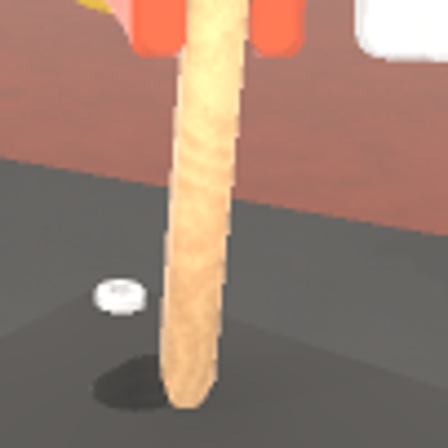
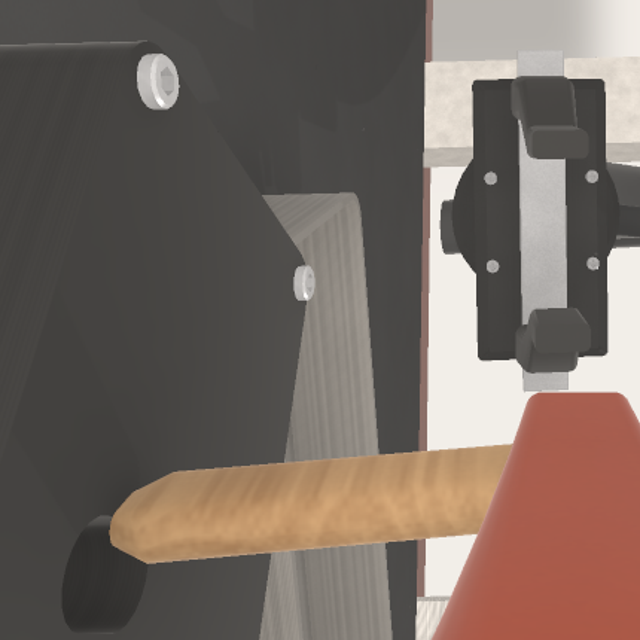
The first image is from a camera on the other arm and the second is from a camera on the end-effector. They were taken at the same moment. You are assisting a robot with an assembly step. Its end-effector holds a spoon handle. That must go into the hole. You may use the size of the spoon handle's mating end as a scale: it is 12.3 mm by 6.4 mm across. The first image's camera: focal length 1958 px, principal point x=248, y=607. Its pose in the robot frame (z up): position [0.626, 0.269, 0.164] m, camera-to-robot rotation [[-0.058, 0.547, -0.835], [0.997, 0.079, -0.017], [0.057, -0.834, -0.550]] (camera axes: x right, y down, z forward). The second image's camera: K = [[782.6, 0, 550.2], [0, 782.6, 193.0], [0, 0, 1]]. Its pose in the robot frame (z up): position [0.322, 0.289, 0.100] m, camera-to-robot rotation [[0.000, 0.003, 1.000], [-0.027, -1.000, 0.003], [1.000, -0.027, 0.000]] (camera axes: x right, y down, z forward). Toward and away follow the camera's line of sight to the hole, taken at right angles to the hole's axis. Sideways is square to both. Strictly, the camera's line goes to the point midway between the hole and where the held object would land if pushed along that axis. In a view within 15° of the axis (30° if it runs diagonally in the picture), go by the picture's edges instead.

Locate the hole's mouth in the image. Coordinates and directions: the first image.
x=147, y=382
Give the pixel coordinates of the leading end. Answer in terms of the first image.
x=184, y=393
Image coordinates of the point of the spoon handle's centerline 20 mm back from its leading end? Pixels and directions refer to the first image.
x=196, y=247
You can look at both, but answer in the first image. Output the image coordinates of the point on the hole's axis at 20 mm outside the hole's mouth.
x=152, y=232
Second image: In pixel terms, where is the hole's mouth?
x=109, y=574
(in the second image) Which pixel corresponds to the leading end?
x=126, y=518
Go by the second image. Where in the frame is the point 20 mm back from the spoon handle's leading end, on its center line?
x=309, y=502
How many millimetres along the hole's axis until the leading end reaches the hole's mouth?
0 mm
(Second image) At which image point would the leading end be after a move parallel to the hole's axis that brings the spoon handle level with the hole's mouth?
x=122, y=518
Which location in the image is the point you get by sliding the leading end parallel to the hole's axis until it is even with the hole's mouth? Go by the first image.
x=184, y=395
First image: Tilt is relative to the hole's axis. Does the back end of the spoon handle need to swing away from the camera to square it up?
Yes
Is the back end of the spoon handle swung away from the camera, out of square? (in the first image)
No
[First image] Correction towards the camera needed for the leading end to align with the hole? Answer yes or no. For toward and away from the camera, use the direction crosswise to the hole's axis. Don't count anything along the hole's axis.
No
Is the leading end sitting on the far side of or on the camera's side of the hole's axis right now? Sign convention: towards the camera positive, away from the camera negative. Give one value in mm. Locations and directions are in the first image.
3
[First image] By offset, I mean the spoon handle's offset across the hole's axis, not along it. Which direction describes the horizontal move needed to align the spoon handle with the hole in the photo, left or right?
Left
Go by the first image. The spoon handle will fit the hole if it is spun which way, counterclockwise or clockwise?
clockwise
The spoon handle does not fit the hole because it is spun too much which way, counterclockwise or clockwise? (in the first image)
counterclockwise
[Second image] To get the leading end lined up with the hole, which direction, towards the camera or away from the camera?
Towards
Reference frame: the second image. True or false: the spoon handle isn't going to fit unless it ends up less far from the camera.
True
